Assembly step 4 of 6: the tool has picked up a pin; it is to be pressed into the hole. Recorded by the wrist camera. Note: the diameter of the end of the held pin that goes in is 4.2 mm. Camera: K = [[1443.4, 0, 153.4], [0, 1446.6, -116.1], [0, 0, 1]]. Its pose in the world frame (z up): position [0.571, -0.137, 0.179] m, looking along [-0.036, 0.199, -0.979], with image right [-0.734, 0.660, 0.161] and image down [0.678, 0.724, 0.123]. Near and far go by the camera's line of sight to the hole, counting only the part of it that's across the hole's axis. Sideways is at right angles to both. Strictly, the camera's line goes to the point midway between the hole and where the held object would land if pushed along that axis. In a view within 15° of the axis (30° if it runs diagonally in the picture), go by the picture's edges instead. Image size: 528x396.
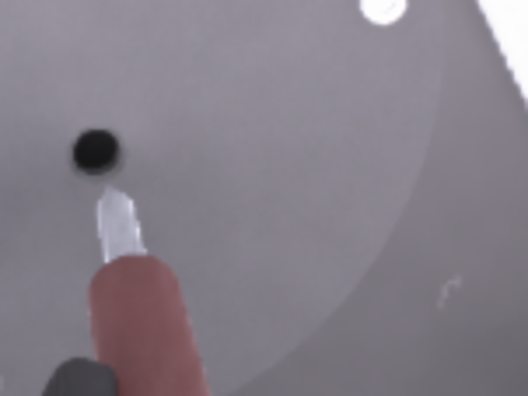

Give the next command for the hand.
Tilt the pin's tail end 4.0° right and 3.2° toward the camera, pivoting on its tip. Move the pin 2.3 mm toward the camera. Then guide it straight in.
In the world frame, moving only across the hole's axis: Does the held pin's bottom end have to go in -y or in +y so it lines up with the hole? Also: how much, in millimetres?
-y, 2.1 mm
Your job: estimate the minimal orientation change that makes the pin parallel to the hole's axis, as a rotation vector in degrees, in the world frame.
[2, -5, 0]
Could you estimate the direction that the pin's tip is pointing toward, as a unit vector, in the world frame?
[-0.08, -0.03, -1.00]
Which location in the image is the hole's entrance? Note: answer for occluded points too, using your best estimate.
x=97, y=154
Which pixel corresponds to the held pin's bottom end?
x=110, y=187
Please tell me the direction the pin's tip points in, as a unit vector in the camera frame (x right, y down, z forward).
[-0.12, -0.20, 0.97]
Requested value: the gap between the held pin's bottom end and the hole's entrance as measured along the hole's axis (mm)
5.6 mm
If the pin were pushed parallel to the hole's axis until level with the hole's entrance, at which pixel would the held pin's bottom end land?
x=103, y=171
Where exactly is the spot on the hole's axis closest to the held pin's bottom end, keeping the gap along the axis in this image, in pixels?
x=103, y=169
